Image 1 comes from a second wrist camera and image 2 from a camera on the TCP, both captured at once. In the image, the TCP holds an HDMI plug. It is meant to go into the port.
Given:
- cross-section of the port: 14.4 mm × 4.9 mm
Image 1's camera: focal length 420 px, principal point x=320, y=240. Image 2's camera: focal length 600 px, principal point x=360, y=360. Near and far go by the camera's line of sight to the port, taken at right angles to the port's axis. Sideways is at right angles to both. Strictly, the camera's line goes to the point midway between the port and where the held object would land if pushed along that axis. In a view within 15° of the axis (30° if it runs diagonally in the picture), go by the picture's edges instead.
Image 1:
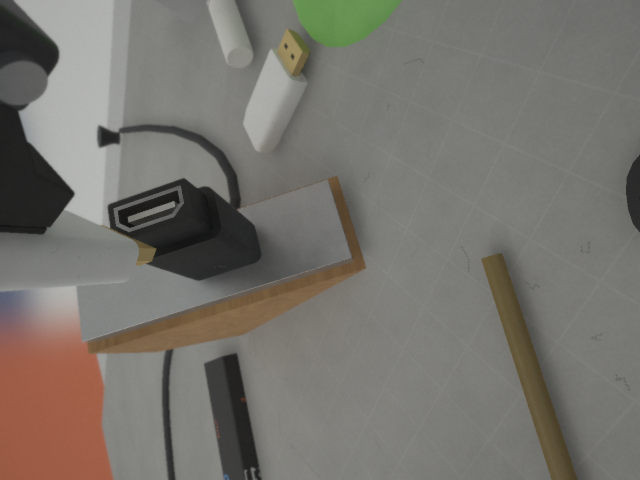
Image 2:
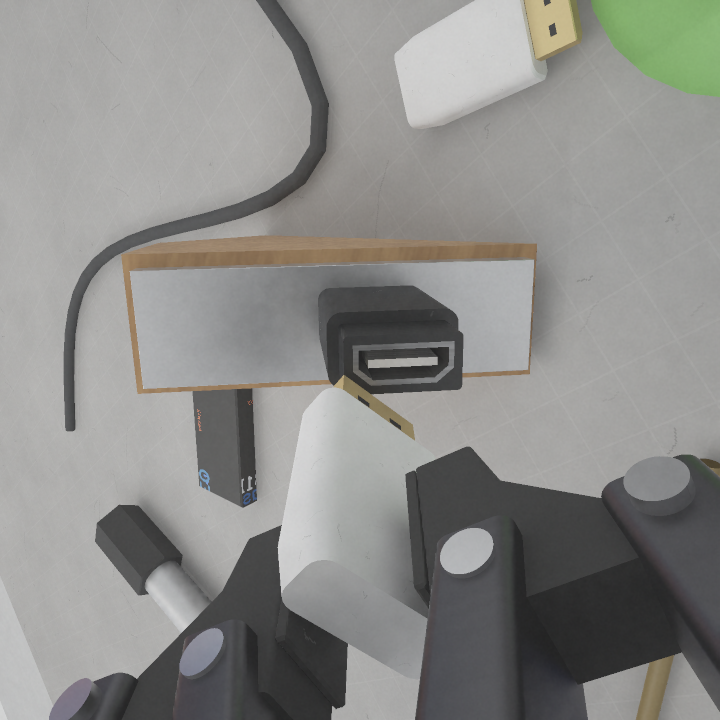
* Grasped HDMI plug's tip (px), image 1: x=126, y=246
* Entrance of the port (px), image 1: x=149, y=210
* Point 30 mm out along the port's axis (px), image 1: x=34, y=148
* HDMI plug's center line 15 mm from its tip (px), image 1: x=67, y=244
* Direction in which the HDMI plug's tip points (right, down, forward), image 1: [0.25, 0.05, 0.97]
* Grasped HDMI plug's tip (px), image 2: x=369, y=409
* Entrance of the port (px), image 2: x=404, y=363
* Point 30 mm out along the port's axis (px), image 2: x=454, y=434
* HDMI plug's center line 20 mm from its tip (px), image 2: x=371, y=485
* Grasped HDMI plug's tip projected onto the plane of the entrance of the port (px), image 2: x=369, y=406
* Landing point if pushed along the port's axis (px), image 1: x=129, y=248

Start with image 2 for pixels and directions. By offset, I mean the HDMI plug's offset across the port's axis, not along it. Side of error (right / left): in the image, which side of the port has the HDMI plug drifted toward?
Left

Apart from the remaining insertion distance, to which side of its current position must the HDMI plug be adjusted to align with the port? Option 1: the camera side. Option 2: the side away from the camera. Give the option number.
1

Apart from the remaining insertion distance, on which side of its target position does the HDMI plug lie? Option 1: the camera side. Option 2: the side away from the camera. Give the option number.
2

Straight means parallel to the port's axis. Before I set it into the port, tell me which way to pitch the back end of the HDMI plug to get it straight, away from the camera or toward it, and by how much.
Toward the camera by 6°

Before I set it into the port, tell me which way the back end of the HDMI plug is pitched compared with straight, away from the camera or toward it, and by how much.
Away from the camera by 6°

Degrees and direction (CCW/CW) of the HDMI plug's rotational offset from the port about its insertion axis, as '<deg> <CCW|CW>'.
39 CW

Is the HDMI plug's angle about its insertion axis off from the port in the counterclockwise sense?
No.

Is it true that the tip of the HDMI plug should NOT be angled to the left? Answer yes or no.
no
